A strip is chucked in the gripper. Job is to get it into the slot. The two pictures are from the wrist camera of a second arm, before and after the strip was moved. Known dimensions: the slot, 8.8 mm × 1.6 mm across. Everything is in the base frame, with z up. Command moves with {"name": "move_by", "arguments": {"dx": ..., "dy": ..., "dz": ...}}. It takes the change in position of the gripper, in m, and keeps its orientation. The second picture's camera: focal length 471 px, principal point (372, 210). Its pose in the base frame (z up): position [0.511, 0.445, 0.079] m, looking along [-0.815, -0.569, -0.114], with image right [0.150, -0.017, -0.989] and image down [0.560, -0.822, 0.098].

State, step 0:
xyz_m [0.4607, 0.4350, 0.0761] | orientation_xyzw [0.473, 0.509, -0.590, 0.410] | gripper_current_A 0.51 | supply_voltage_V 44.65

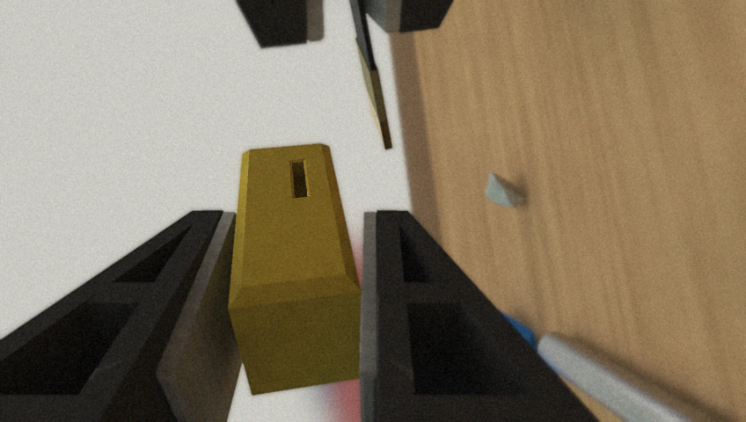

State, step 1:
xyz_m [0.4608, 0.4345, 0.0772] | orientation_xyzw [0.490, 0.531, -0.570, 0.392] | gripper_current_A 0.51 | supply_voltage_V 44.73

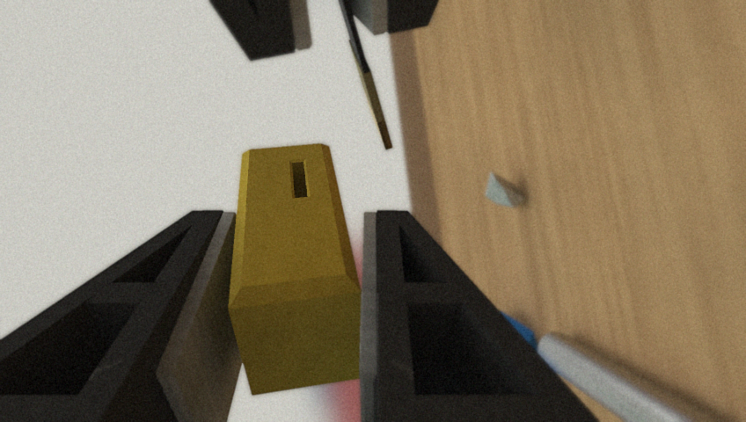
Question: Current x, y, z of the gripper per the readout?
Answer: [0.4608, 0.4345, 0.0772]
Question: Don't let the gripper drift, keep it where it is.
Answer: {"name": "move_by", "arguments": {"dx": 0.0000, "dy": 0.0000, "dz": 0.0000}}
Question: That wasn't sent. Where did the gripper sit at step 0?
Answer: [0.4607, 0.4350, 0.0761]
